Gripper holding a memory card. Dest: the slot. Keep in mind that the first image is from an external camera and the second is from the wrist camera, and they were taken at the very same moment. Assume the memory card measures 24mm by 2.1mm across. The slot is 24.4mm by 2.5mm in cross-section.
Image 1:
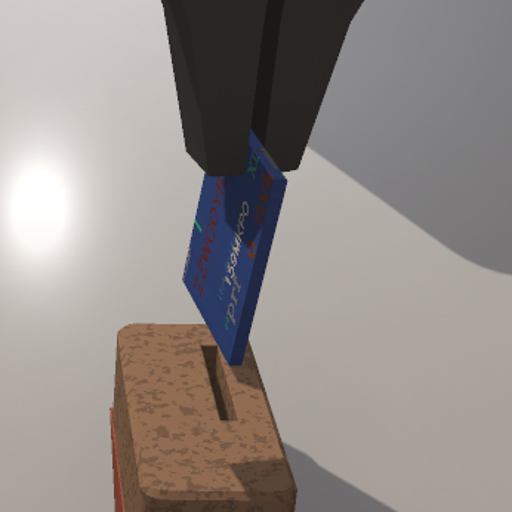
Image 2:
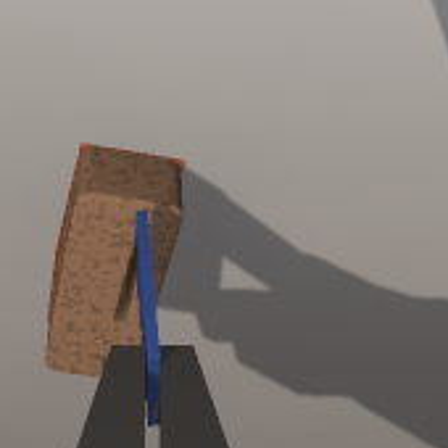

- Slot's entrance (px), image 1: [219, 380]
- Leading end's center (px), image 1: [210, 321]
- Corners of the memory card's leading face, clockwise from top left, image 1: [181, 280], [193, 280], [241, 366], [228, 366]
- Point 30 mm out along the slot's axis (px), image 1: [236, 193]
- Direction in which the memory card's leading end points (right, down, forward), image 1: [-0.11, 0.80, 0.60]
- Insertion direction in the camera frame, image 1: [-0.01, 0.88, 0.48]
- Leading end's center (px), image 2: [141, 250]
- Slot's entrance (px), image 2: [130, 281]
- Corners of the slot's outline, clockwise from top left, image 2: [135, 237], [148, 239], [125, 322], [113, 320]
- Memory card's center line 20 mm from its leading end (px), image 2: [148, 336]
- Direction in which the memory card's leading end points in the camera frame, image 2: [-0.07, -0.87, 0.49]
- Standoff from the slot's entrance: 4 mm
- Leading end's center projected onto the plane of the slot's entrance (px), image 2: [141, 237]
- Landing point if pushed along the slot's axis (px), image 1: [208, 344]
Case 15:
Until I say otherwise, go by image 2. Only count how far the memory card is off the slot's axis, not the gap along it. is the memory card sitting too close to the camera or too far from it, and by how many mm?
too close to the camera, 12 mm
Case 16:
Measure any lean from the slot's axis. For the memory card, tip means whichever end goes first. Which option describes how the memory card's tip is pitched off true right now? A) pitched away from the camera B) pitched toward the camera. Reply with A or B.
B
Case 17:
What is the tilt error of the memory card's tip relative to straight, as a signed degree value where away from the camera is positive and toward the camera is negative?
-9°
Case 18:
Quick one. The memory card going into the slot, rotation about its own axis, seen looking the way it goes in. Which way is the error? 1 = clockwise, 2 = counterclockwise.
2
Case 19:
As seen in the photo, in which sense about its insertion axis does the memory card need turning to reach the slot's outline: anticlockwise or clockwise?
clockwise
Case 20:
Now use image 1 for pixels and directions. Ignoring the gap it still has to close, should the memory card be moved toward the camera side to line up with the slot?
Yes
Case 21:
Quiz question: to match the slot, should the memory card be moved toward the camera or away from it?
Toward it
